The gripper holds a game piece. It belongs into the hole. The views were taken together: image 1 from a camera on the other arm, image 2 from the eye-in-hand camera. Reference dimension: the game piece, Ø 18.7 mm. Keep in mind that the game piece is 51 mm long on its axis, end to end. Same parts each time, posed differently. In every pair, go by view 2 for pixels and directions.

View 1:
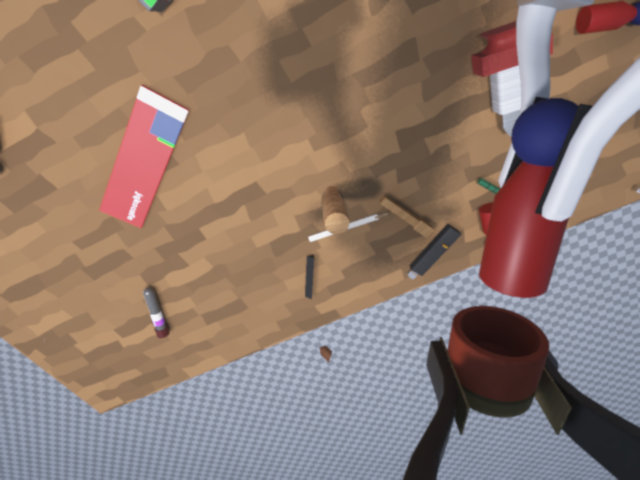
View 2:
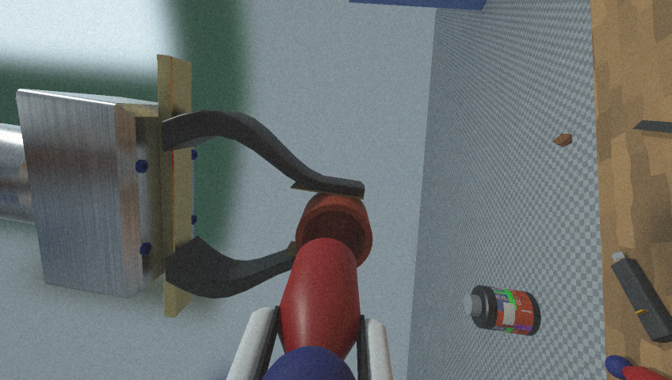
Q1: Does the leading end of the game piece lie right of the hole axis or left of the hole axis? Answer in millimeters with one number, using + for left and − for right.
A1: 2.0

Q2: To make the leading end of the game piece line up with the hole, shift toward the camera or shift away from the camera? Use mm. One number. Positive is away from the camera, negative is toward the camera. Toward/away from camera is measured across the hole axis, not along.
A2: 1.1

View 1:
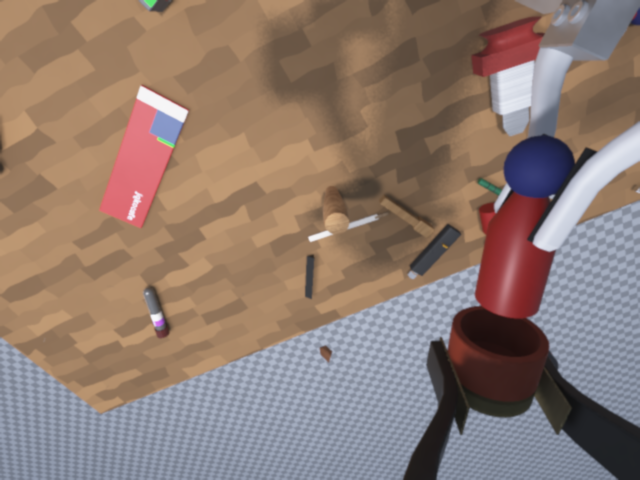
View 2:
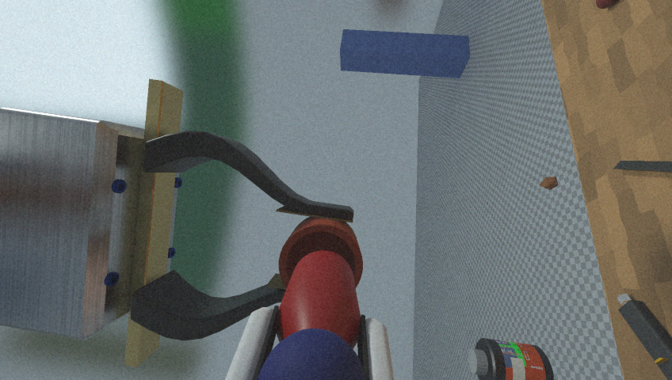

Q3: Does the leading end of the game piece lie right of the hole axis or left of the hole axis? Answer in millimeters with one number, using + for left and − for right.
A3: -1.3

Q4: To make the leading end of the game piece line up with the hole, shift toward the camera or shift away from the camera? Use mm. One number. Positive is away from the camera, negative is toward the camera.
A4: -0.6
